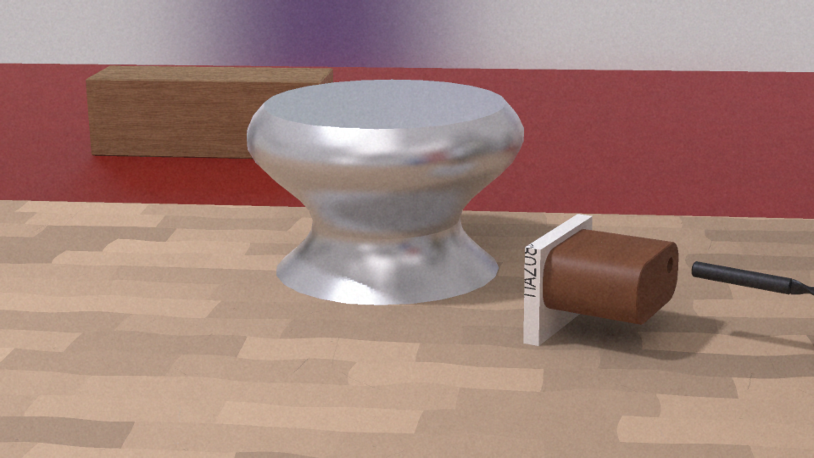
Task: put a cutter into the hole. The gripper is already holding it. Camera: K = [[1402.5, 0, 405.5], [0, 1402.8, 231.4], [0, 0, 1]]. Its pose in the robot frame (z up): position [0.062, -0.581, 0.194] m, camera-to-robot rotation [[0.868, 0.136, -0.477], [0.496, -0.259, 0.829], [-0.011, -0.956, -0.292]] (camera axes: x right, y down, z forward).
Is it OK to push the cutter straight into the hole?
Yes. It's lined up and straight, so guide it straight in.

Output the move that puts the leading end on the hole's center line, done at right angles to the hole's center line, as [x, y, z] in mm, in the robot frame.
[0.0, 0.0, 0.0]

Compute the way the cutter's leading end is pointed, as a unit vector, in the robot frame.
[-1.00, -0.01, 0.03]

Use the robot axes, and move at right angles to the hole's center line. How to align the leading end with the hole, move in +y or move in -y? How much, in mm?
0.0 mm

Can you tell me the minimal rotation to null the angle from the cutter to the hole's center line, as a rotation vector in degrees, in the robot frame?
[0, -2, 0]

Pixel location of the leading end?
[693, 268]

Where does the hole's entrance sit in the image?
[670, 265]

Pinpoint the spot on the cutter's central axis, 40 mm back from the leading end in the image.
[800, 288]

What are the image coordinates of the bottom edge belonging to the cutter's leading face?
[692, 275]

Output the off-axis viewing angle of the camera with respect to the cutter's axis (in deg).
74 deg

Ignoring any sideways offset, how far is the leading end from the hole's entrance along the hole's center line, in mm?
9.1 mm

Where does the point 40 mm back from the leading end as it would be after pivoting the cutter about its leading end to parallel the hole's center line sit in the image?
[801, 285]

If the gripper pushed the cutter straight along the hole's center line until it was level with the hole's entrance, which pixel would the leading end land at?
[670, 265]

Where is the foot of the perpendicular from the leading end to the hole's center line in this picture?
[693, 268]
